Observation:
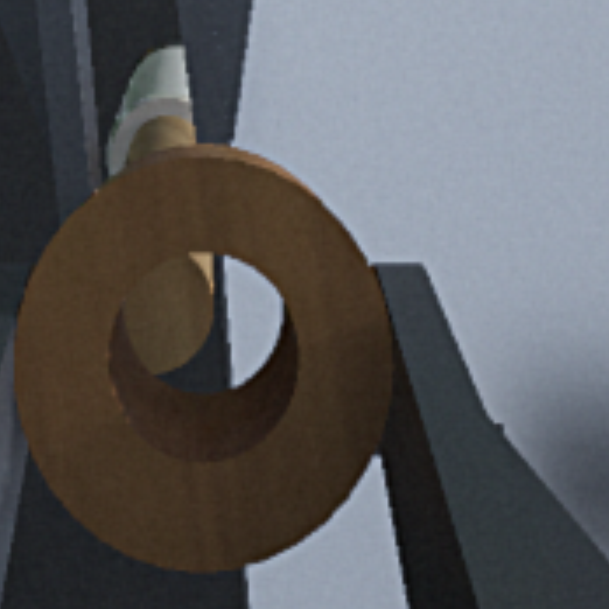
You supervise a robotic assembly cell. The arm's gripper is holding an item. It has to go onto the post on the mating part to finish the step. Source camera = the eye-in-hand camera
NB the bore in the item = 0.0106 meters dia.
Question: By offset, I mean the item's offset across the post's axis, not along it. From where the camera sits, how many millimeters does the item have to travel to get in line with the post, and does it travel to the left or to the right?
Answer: 3.8 mm, to the left
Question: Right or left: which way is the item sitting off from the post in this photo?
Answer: right
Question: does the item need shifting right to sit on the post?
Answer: no
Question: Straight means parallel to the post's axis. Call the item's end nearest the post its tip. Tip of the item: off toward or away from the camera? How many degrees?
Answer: Away, 8°
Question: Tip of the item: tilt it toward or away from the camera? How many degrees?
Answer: Toward, 8°
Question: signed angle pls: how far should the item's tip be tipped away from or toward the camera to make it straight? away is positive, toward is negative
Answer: -8°
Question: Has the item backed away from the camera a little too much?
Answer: No
